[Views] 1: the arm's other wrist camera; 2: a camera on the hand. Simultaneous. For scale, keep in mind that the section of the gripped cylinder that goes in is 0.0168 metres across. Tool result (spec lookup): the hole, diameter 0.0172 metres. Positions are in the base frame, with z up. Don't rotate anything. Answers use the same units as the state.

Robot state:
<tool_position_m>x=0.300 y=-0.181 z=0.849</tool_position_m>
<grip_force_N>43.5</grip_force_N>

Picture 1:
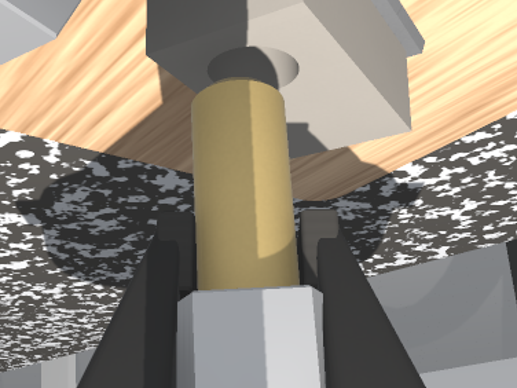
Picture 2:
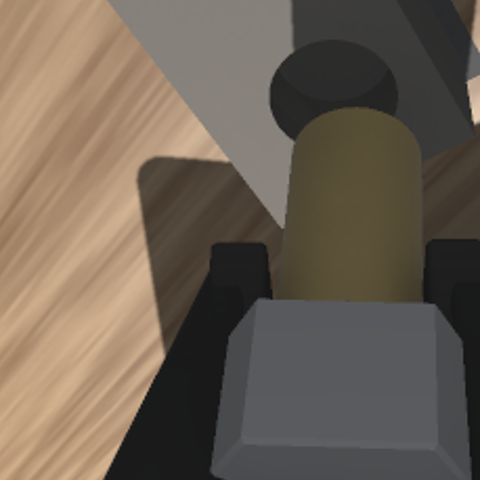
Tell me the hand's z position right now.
0.849

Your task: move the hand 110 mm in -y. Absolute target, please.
x=0.300 y=-0.291 z=0.849
